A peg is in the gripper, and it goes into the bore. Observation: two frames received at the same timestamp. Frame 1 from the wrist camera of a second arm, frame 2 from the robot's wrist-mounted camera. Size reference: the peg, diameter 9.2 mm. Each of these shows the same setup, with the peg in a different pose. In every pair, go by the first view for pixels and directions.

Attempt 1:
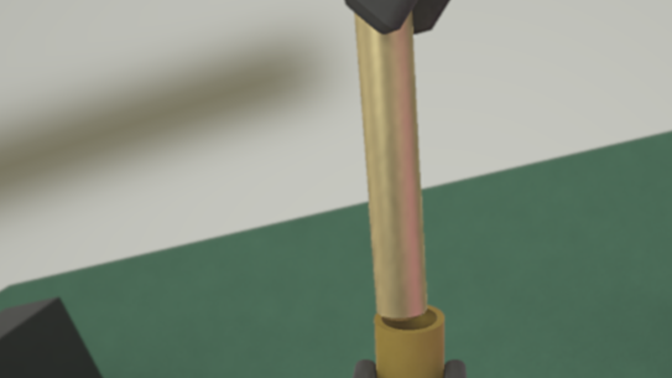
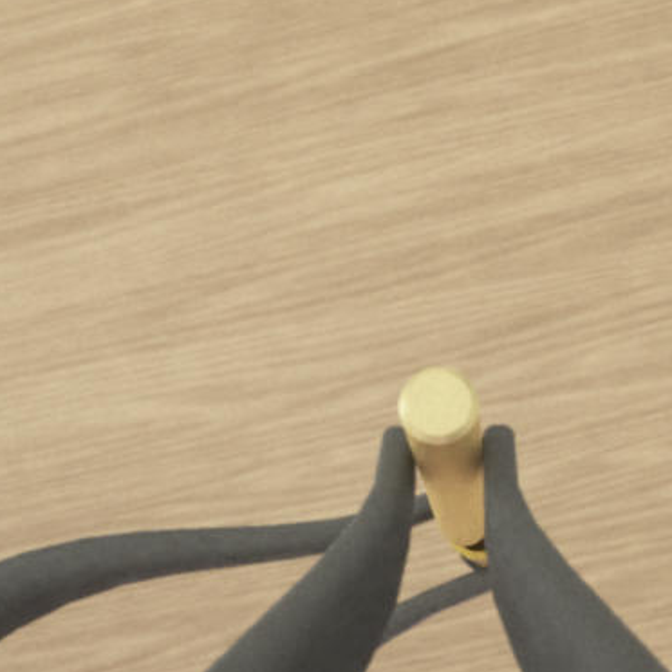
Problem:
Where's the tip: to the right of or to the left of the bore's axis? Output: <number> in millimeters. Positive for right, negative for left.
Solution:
-1
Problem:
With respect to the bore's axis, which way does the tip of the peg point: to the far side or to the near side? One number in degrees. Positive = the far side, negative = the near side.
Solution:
-6
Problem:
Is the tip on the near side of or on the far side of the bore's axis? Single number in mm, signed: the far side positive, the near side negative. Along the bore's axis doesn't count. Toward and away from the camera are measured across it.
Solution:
-2
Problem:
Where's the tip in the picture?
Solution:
[402, 313]
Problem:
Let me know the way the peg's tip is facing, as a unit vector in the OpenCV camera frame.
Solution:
[0.05, 0.92, 0.38]

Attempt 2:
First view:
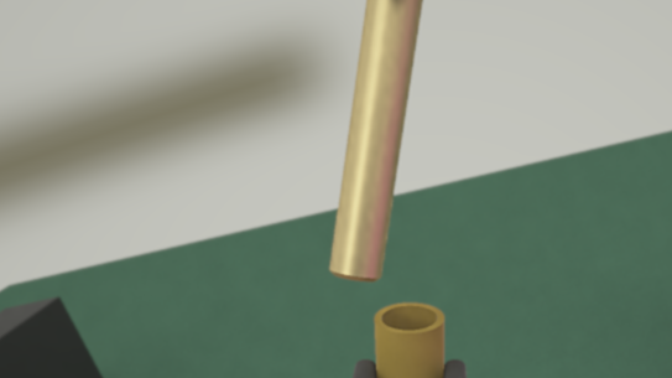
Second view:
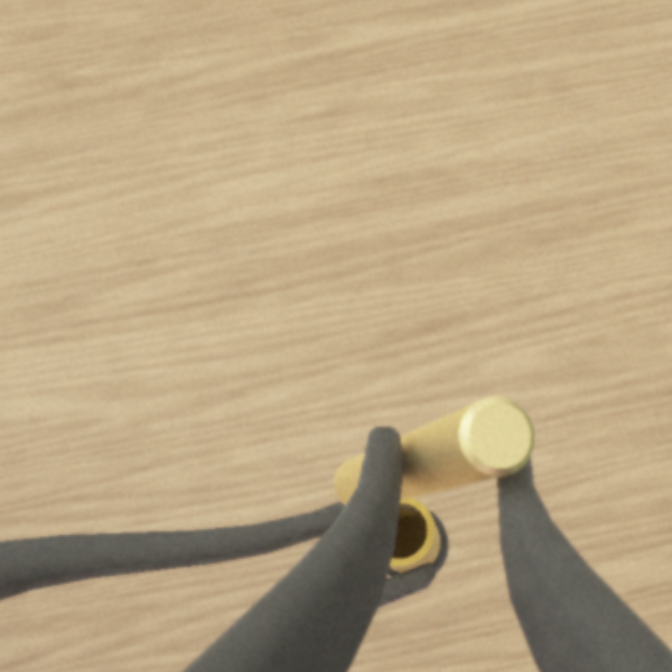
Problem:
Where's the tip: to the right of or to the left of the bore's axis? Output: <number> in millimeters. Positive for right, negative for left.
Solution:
-10
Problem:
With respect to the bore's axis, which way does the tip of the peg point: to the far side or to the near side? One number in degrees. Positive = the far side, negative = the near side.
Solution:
-16
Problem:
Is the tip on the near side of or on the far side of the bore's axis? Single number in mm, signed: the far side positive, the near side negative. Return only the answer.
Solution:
-3
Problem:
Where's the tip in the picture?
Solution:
[354, 277]
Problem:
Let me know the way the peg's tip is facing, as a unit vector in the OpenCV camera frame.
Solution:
[-0.16, 0.96, 0.21]

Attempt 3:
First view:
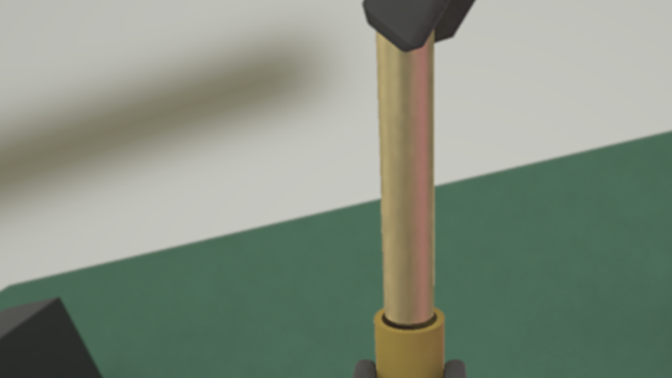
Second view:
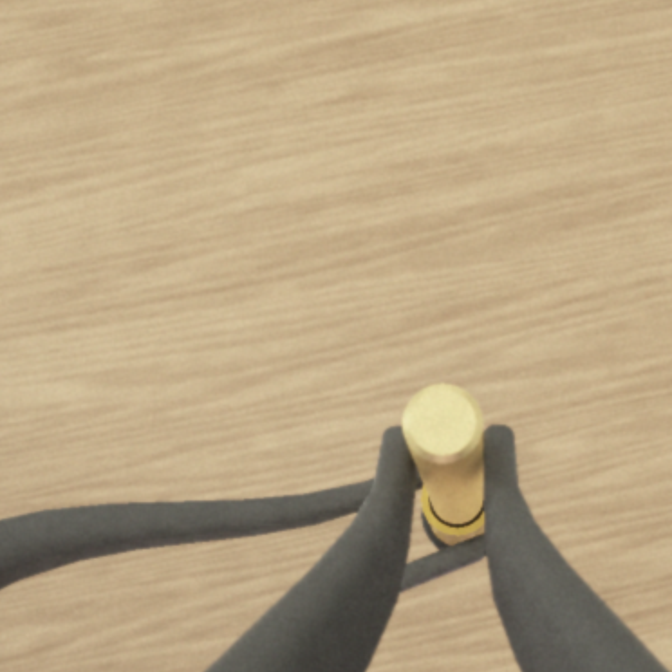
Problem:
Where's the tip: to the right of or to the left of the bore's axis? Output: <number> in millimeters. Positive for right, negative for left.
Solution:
0
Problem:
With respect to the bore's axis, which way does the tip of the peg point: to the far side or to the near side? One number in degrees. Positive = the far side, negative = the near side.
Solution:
0
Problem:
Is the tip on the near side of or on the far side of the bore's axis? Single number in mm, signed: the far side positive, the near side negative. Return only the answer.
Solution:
0
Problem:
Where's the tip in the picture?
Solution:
[409, 316]
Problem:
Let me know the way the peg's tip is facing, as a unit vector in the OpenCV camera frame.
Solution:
[0.00, 0.88, 0.48]

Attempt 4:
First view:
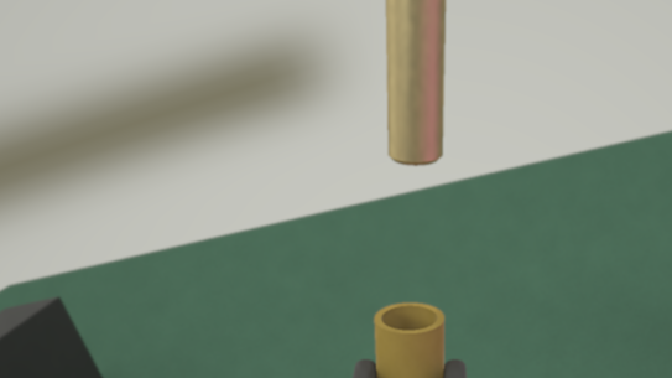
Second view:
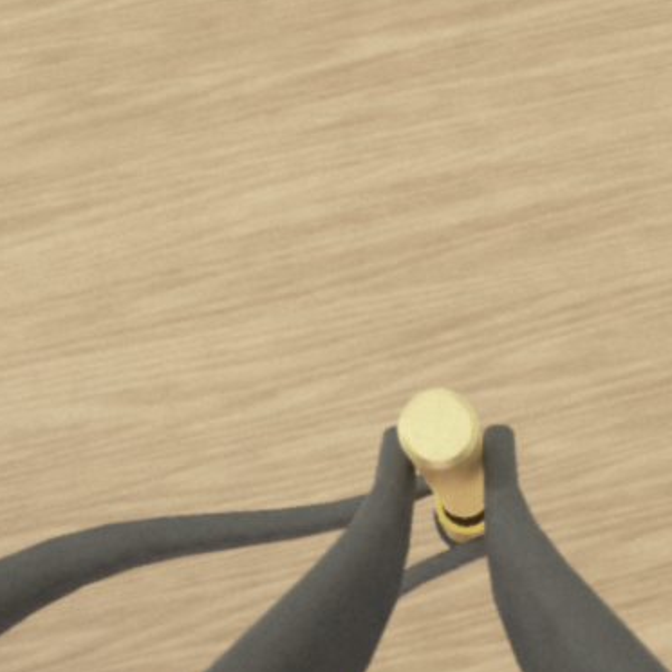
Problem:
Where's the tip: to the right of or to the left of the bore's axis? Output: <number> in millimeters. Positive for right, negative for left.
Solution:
1
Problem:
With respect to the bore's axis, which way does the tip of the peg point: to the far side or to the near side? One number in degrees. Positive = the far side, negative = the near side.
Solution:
2
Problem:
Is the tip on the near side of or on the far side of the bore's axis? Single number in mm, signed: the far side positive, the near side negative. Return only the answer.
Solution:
-1
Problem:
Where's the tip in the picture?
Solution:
[415, 159]
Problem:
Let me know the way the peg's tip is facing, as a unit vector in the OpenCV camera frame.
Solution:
[-0.01, 0.86, 0.50]

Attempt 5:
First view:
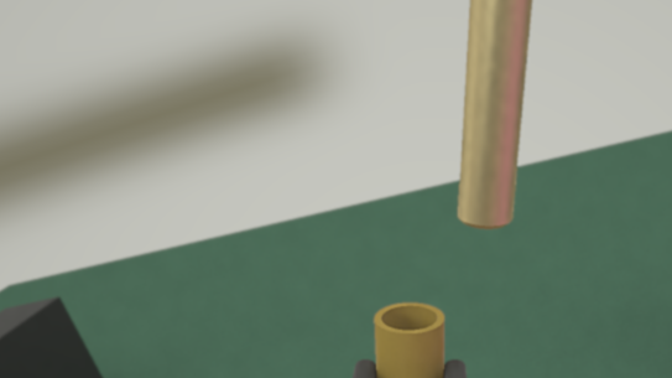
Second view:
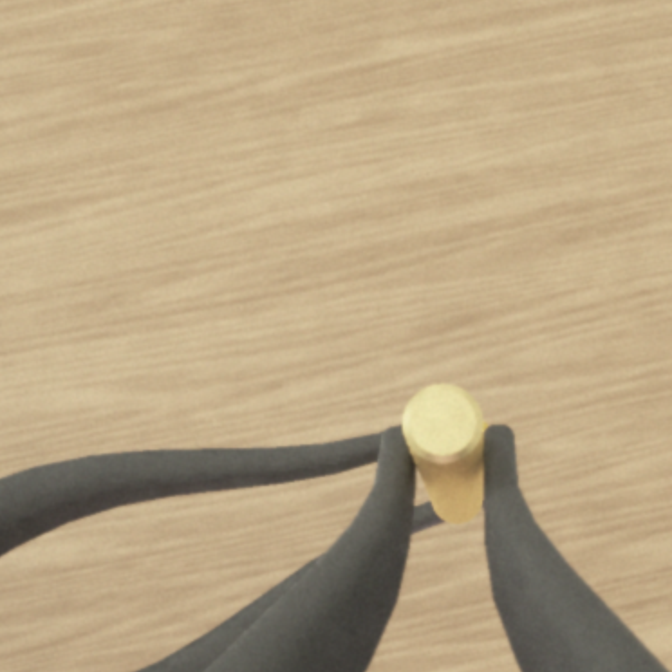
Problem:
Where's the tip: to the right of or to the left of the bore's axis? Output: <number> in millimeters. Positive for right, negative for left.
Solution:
13
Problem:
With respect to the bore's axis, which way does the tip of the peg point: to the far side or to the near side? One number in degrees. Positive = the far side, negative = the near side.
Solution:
0
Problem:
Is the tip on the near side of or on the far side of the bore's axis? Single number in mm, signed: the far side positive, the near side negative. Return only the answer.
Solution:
-5
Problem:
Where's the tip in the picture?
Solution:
[484, 221]
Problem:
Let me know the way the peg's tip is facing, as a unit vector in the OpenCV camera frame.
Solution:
[-0.04, 0.88, 0.48]

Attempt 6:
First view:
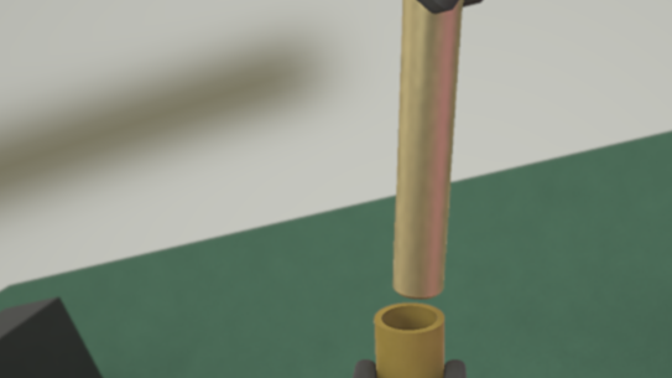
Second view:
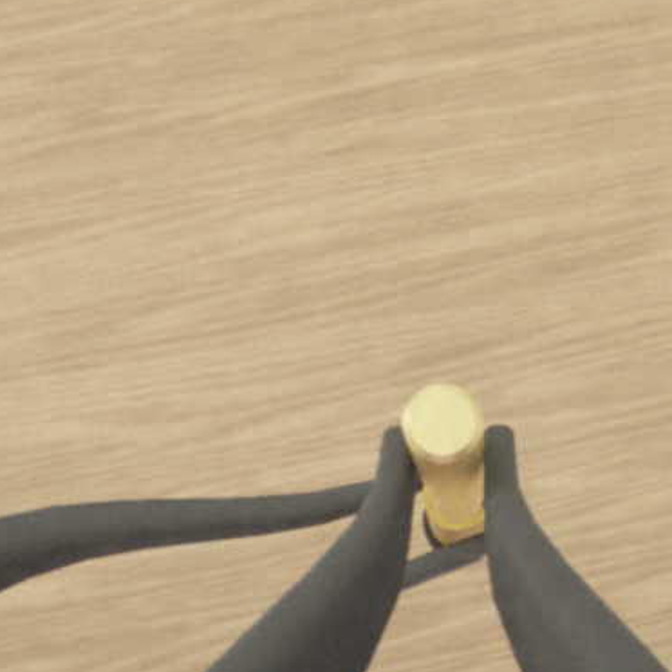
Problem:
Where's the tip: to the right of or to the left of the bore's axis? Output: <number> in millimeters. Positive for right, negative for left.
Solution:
2
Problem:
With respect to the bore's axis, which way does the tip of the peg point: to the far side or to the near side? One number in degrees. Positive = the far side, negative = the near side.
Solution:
1
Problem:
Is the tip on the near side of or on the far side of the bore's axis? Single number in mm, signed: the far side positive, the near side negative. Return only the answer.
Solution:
-1
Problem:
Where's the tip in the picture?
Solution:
[418, 290]
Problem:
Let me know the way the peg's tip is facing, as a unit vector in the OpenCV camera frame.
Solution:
[-0.06, 0.87, 0.50]
